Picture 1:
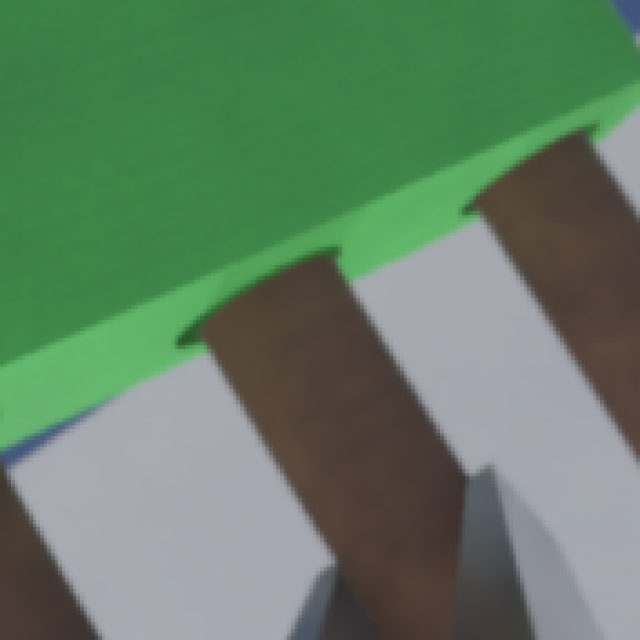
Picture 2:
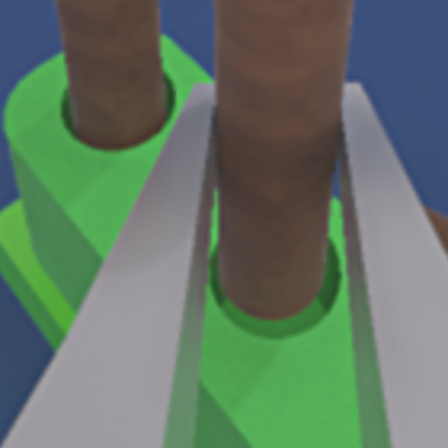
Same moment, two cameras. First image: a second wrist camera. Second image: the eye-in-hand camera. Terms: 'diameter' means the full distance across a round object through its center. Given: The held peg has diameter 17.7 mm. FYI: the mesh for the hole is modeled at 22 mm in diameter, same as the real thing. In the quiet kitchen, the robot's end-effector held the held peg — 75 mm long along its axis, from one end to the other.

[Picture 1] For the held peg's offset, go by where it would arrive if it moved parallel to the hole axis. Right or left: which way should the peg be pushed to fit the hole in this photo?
It should be pushed to the left.
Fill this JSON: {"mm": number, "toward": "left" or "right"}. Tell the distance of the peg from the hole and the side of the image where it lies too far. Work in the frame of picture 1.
{"mm": 0.8, "toward": "right"}
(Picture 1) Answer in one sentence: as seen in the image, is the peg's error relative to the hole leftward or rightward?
Its error is rightward.
